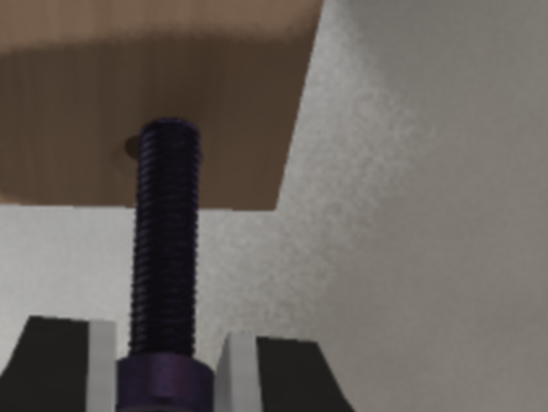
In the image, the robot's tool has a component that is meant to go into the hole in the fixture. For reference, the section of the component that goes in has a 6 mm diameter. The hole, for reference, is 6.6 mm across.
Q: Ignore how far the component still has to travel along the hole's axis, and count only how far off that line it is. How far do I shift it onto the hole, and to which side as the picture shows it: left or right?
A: 1.1 mm to the left
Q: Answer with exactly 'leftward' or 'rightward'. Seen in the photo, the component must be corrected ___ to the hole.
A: leftward
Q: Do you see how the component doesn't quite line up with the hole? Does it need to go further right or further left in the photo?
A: It needs to go further left.
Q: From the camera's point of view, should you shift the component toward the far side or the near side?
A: The far side
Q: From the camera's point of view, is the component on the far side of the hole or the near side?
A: The near side
